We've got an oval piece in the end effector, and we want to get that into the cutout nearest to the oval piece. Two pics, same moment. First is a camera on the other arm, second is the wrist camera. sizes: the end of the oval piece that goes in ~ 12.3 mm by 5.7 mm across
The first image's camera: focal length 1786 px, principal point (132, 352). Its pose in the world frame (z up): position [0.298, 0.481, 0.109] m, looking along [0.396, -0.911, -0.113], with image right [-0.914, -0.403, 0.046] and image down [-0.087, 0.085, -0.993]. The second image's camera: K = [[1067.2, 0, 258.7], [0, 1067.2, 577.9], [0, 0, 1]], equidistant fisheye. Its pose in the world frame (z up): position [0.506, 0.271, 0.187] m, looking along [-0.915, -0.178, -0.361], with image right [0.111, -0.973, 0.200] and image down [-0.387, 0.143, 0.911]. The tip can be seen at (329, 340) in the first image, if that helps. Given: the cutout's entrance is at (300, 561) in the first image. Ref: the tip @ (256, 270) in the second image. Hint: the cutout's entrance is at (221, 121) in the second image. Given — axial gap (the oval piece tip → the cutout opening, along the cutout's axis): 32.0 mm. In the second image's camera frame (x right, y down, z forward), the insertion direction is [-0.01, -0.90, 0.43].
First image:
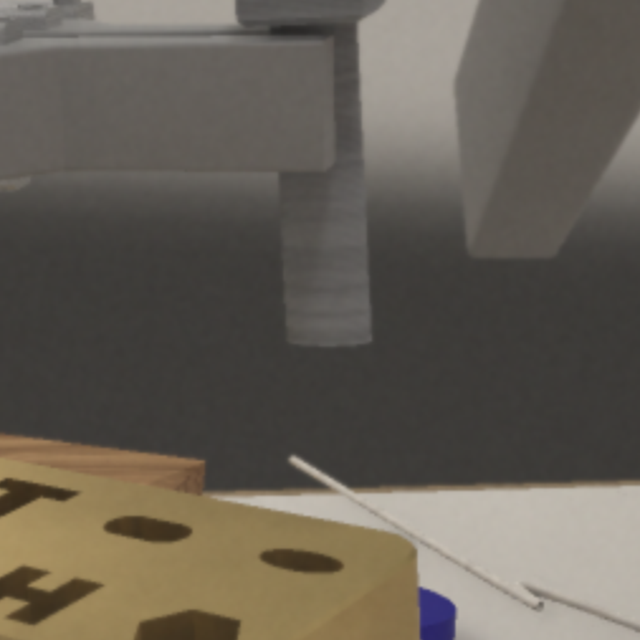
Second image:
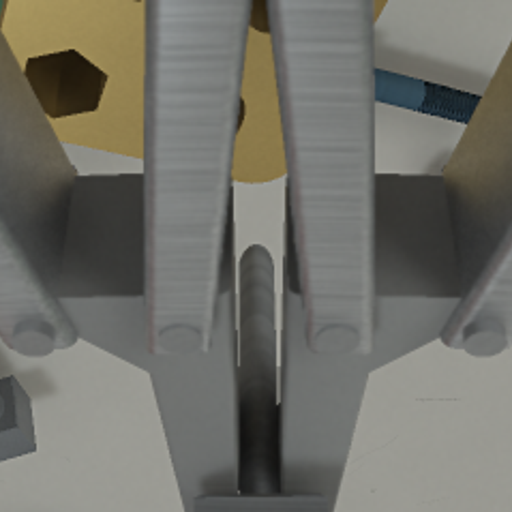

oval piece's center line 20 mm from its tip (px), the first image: (322, 204)
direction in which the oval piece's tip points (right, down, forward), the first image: [0.08, 0.96, 0.27]
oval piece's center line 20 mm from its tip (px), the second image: (257, 369)
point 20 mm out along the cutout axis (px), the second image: (220, 198)
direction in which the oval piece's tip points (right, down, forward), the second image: [-0.01, -0.90, 0.43]
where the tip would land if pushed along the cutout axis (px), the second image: (254, 140)
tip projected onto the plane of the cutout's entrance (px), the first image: (339, 547)
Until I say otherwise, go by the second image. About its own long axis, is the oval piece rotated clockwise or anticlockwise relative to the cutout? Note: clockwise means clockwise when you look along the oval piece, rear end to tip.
anticlockwise
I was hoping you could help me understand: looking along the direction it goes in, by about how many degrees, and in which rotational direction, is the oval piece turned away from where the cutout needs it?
20° counterclockwise
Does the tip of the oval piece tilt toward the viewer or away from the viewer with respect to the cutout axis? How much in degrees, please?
0 deg
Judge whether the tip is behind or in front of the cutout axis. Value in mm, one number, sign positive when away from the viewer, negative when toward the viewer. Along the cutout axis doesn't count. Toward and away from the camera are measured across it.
+4.5
